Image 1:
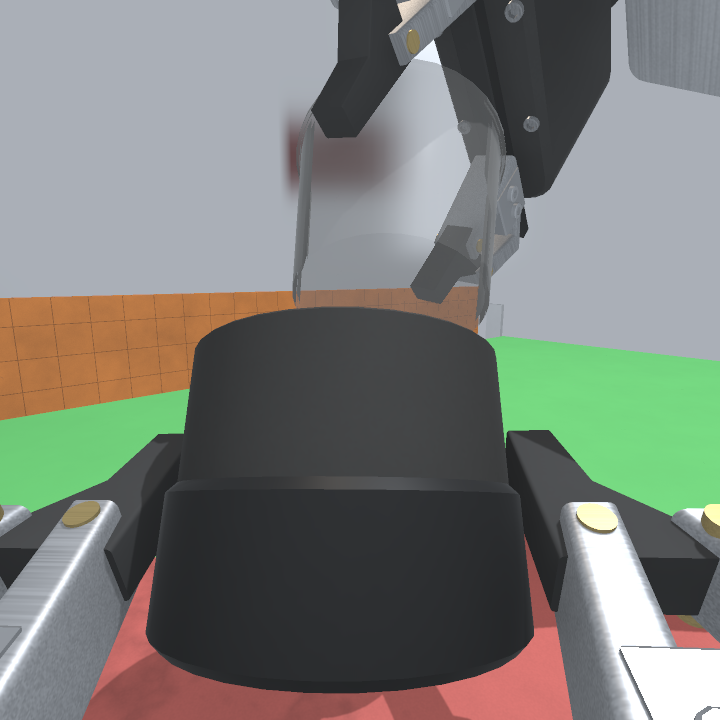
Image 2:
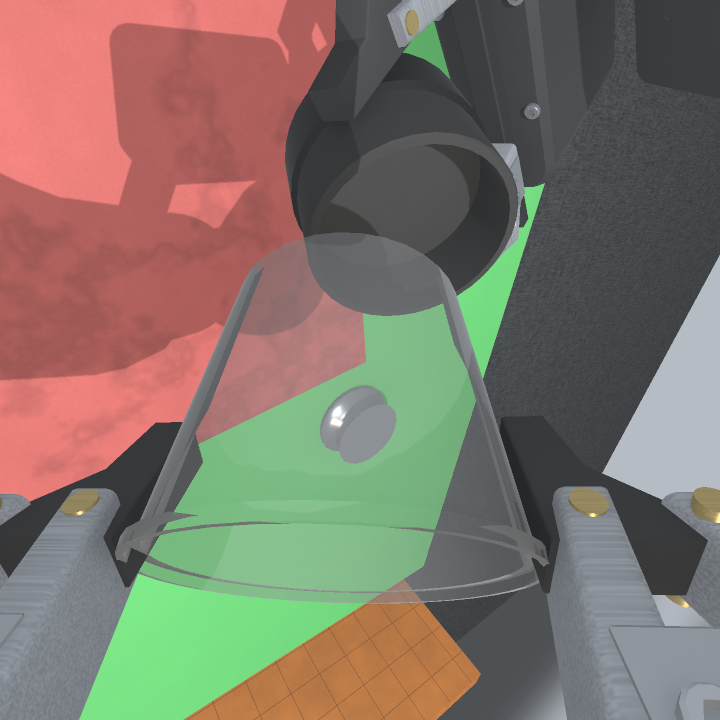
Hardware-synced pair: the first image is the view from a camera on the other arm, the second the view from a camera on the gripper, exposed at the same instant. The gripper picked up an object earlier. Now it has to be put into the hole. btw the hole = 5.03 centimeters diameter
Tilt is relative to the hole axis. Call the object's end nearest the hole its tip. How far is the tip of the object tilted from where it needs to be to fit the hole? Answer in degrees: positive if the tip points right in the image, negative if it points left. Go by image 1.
-5°
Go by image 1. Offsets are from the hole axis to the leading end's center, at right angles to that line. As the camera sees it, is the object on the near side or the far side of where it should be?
the far side
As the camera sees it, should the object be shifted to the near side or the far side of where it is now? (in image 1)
the near side
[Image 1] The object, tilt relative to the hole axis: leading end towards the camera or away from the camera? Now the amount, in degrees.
12° towards
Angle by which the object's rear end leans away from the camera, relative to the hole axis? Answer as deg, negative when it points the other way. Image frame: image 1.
+12
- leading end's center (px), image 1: [388, 306]
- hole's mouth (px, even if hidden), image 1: [346, 367]
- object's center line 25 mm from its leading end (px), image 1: [394, 233]
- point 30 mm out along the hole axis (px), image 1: [348, 233]
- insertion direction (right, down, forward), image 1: [-0.01, 0.95, -0.32]
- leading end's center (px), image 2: [349, 319]
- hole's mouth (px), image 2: [413, 242]
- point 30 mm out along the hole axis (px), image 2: [450, 329]
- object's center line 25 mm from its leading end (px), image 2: [343, 419]
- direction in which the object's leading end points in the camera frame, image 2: [0.02, -0.81, 0.58]
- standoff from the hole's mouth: 21.8 mm
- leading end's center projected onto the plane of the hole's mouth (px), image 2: [333, 257]
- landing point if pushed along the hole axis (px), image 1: [390, 391]
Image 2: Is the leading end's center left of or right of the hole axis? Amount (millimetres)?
20.4 mm left
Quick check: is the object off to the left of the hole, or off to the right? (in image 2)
It's off to the left.
